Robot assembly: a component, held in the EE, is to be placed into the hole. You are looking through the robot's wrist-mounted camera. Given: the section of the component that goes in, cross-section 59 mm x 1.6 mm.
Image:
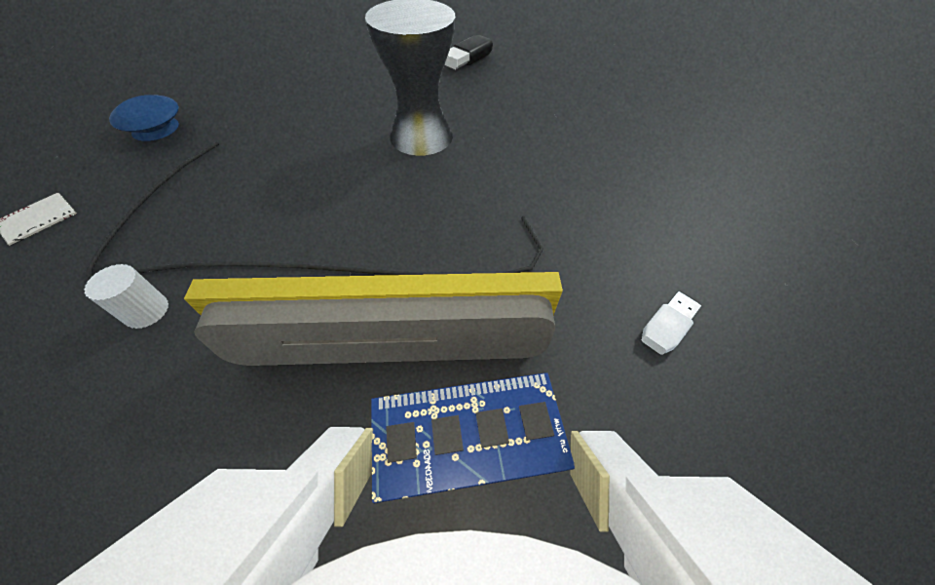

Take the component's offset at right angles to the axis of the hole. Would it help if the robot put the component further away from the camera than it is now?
Yes

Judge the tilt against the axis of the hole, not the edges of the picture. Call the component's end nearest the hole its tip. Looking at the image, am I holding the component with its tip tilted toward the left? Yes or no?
Yes

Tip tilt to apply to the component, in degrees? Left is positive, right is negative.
-6°

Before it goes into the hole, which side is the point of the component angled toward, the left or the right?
It's angled toward the left.

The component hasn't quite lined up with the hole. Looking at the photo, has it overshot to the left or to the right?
It has overshot to the right.

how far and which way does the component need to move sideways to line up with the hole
36.9 mm left
